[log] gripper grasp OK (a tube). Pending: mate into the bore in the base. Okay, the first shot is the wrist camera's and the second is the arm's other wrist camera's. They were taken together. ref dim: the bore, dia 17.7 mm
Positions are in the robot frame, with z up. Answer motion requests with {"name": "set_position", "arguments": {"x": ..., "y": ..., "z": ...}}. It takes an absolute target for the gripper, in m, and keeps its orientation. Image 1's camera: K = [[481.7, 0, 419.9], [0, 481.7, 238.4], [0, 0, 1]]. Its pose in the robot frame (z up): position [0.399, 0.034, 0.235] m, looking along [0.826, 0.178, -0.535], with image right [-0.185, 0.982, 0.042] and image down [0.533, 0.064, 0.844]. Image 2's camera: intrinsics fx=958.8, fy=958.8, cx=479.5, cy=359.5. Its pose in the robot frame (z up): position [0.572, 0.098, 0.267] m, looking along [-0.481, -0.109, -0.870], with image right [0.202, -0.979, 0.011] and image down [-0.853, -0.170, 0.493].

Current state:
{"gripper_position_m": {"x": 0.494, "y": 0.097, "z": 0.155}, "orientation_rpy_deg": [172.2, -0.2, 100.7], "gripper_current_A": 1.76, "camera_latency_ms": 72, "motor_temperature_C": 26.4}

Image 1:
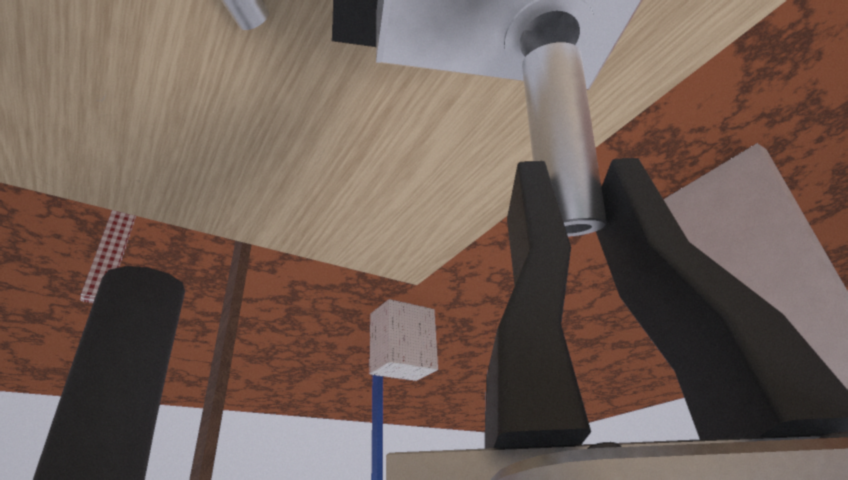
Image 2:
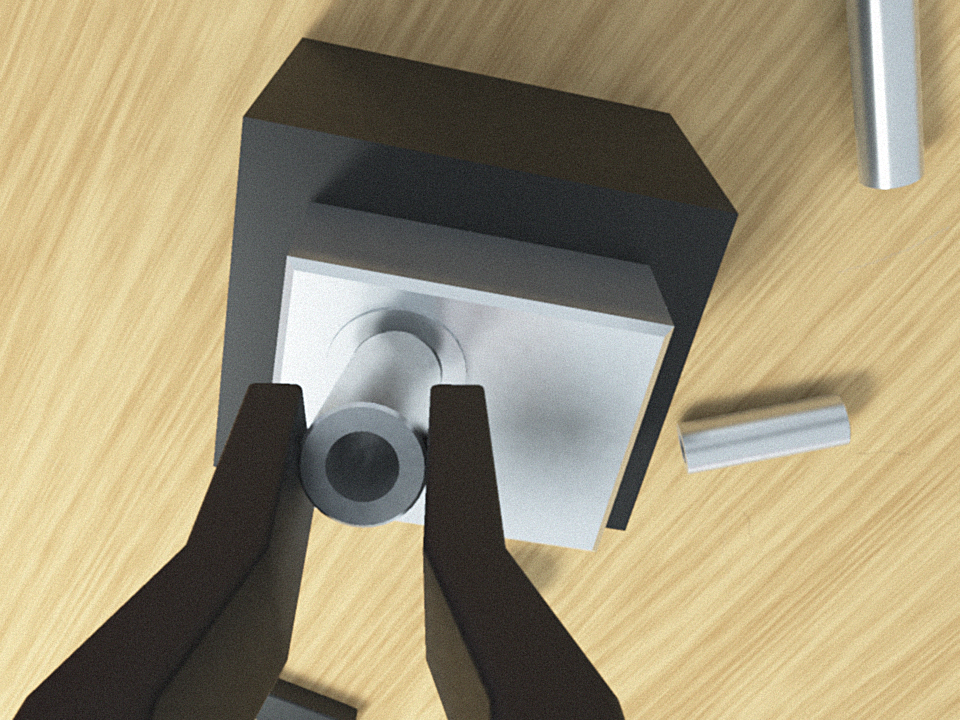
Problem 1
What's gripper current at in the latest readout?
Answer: 1.76 A
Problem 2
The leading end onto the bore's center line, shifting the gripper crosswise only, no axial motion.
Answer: {"name": "set_position", "arguments": {"x": 0.491, "y": 0.097, "z": 0.155}}
